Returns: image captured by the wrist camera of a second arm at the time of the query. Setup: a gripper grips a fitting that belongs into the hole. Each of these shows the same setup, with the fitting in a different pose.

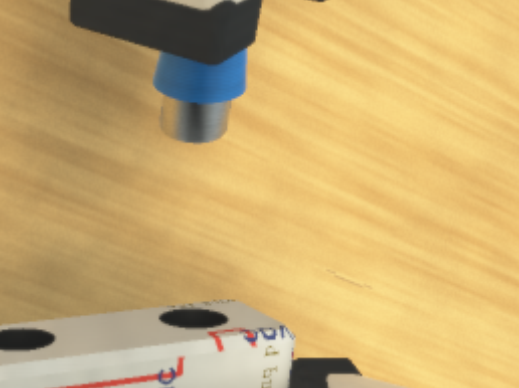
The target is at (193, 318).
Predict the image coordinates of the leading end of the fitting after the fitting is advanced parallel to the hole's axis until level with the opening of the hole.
(183, 322)

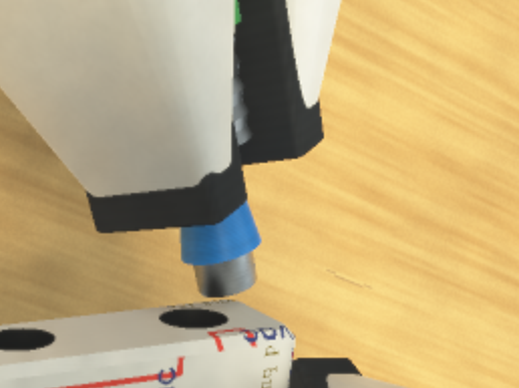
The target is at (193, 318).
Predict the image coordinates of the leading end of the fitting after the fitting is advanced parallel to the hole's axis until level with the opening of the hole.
(226, 306)

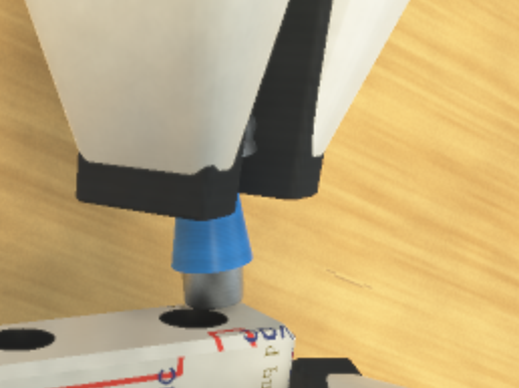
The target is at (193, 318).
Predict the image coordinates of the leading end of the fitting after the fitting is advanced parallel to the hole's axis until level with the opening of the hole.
(213, 311)

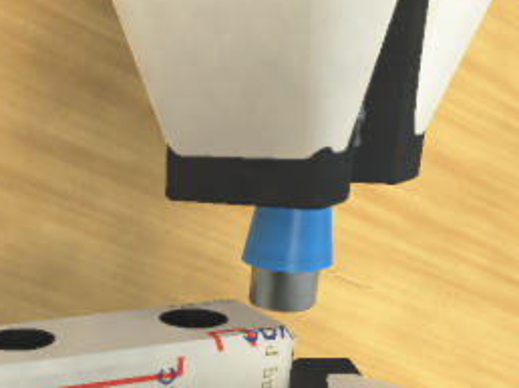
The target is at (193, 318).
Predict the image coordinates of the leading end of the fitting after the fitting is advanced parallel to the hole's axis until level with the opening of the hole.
(278, 332)

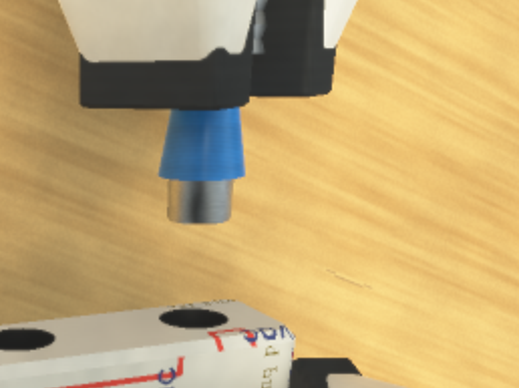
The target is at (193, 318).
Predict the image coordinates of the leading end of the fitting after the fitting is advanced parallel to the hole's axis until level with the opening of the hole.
(193, 318)

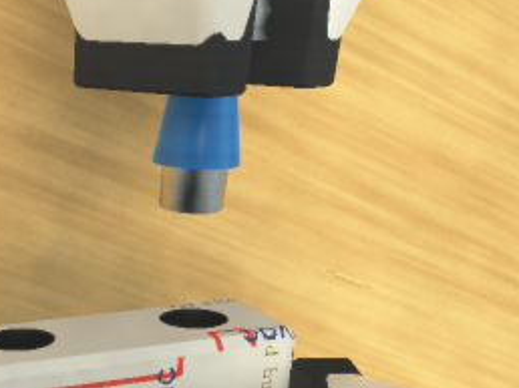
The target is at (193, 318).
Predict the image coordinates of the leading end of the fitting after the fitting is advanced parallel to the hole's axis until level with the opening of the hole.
(185, 321)

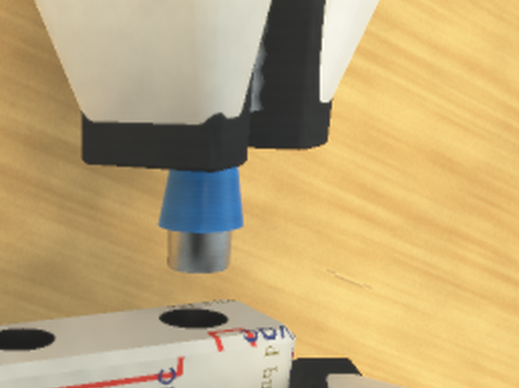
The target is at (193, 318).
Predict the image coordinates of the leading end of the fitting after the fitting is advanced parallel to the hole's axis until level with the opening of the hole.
(195, 318)
